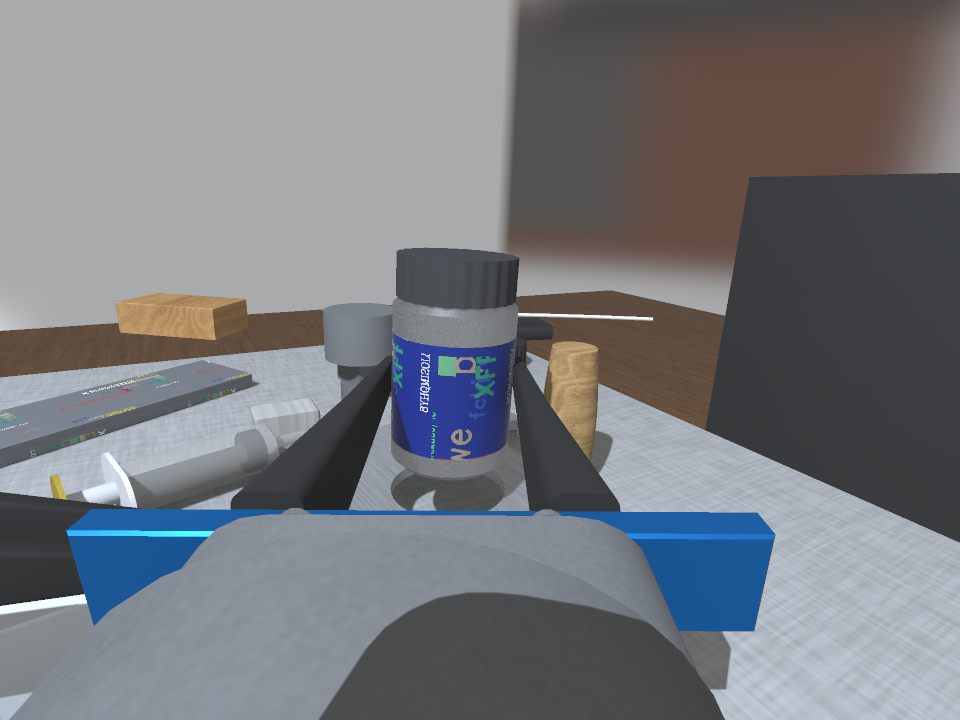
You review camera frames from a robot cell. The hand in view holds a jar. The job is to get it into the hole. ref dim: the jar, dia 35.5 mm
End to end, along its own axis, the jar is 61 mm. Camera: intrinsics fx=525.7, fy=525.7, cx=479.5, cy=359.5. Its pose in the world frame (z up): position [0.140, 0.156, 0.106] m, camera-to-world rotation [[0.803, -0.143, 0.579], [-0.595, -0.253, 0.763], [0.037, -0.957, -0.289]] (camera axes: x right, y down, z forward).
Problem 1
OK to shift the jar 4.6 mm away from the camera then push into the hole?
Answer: Yes. It's already straight, so go ahead.
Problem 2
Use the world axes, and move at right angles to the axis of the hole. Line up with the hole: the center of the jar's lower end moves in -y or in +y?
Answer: +y
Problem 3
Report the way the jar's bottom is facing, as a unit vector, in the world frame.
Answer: [-0.02, 0.01, -1.00]
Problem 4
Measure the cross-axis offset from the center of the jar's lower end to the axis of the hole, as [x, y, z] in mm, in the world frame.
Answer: [2.6, 3.8, 0.0]
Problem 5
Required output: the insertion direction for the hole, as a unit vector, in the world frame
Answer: [0.00, 0.00, -1.00]
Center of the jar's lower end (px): [448, 454]
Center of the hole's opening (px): [448, 486]
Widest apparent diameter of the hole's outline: 114 px
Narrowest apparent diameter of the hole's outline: 59 px
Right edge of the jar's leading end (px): [499, 456]
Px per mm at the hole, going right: 3.1
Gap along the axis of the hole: 13.7 mm
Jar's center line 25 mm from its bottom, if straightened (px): [450, 377]
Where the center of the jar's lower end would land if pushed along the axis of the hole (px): [448, 493]
